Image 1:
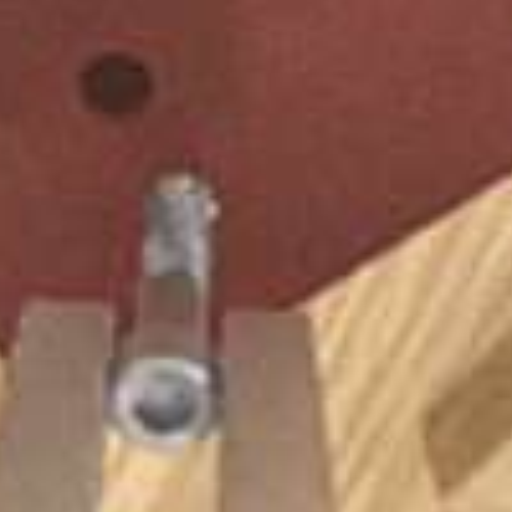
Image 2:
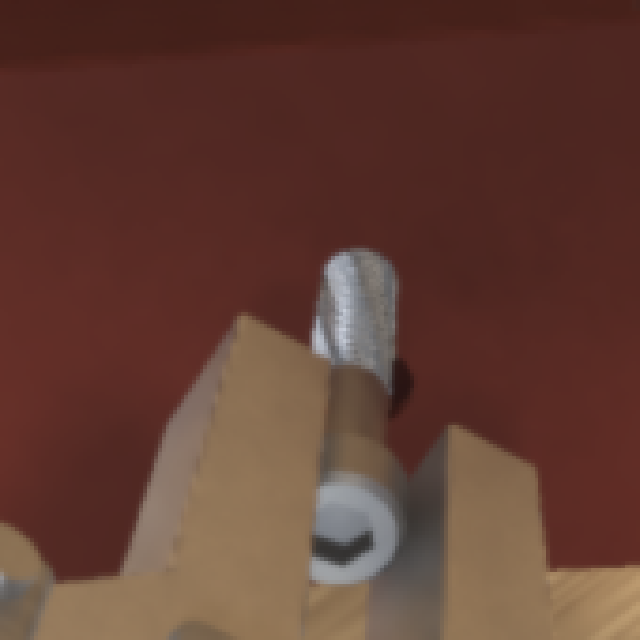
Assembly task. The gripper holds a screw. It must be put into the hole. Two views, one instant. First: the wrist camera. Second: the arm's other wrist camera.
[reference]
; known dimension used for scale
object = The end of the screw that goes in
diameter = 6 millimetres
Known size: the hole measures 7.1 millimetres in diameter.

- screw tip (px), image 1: [180, 202]
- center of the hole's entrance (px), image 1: [115, 87]
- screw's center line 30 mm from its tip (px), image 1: [166, 374]
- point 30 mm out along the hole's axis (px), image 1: [110, 240]
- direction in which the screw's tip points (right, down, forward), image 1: [0.02, -0.53, 0.85]
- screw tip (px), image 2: [359, 281]
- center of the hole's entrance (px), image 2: [370, 384]
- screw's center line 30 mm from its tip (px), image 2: [340, 491]
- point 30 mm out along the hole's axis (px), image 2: [333, 593]
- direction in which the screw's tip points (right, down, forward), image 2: [0.02, -0.53, 0.85]
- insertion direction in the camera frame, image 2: [0.07, -0.52, 0.85]
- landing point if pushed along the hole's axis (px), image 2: [364, 257]
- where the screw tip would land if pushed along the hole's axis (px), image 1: [180, 182]

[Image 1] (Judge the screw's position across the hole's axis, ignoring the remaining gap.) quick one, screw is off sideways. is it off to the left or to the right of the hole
to the right

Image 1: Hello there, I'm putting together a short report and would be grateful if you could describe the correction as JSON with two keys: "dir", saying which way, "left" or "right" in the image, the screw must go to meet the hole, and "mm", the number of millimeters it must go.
{"dir": "left", "mm": 6.1}

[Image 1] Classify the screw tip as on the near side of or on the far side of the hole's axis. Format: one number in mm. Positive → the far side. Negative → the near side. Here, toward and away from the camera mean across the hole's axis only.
9.9

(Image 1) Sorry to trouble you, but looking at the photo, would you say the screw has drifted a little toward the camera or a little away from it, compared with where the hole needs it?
away

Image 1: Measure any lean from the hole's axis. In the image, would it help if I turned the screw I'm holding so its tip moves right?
No

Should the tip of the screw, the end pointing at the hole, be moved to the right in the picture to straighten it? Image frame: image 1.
No
